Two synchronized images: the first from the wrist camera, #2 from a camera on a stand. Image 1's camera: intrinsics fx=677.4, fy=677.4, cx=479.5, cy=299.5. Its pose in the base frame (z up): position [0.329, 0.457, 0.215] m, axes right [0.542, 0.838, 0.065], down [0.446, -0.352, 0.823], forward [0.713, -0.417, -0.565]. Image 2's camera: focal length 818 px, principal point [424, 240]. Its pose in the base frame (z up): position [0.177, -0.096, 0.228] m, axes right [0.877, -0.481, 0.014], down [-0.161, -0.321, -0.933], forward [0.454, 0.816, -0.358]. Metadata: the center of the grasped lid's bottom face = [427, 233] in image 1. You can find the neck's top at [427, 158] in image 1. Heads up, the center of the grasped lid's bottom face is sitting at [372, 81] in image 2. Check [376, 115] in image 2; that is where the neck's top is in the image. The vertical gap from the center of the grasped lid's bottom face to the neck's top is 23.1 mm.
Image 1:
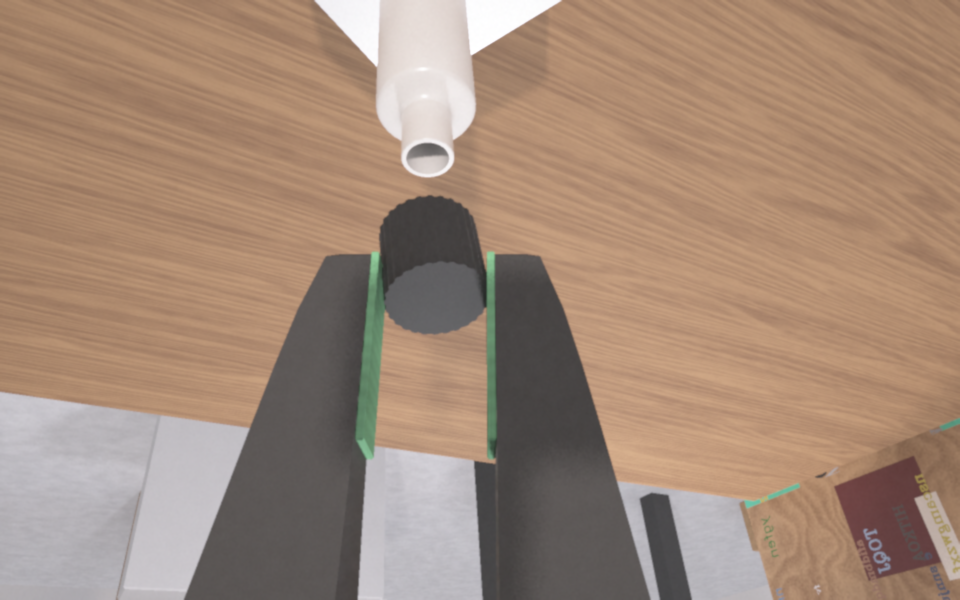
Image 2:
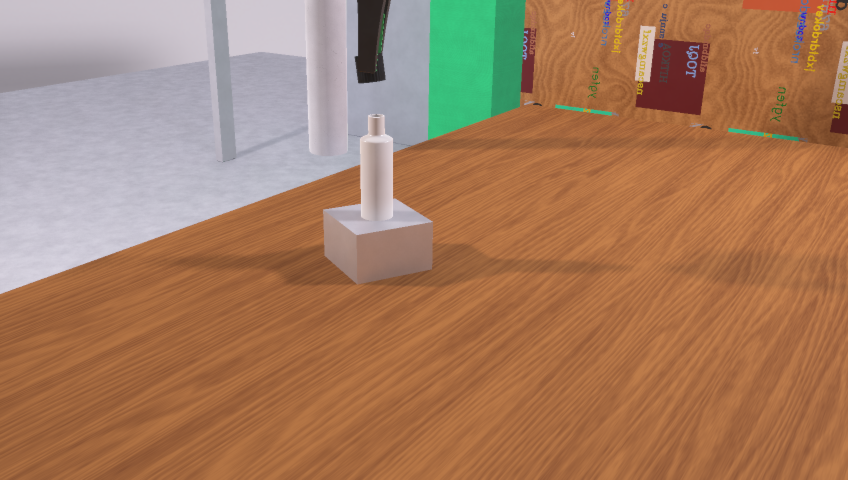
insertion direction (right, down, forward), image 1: [-0.07, -0.82, 0.56]
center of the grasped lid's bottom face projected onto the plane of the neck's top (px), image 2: [372, 115]
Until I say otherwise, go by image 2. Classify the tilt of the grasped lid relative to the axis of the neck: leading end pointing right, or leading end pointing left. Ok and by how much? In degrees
right, 7 deg
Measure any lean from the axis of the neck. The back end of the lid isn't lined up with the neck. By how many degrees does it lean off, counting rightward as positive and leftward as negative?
-7°
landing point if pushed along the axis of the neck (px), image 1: [425, 149]
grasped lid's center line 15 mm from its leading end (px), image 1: [436, 290]
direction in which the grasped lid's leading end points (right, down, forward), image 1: [-0.15, -0.73, 0.67]
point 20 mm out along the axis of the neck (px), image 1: [430, 230]
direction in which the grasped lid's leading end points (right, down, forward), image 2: [0.12, 0.96, 0.27]
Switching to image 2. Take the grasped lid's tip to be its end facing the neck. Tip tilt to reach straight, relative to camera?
6° away from the camera.
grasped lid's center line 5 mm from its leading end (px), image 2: [370, 73]
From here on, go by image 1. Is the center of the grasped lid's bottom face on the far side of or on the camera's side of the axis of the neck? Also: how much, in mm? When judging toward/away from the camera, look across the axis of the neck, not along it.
camera's side, 2.7 mm
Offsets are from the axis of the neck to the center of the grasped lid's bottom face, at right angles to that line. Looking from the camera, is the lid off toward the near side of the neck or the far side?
Near side
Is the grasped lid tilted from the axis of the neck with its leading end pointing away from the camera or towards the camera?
away
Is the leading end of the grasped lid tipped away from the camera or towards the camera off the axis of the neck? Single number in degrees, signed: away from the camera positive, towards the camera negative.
8
